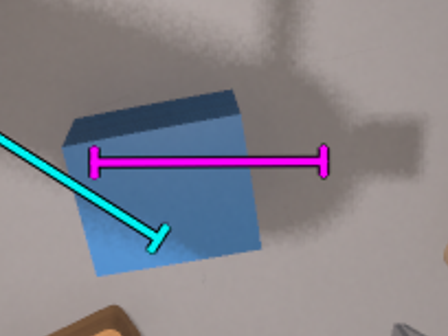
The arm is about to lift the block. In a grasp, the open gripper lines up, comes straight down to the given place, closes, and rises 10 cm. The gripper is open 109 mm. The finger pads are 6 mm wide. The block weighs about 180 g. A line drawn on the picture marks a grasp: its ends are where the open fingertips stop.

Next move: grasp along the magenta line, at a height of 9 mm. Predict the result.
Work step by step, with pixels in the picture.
Open fingertips: (94, 162) and (323, 161)
Way in: a finger hits the block at (80, 194).
Answer: A finger hits the block on the way in.
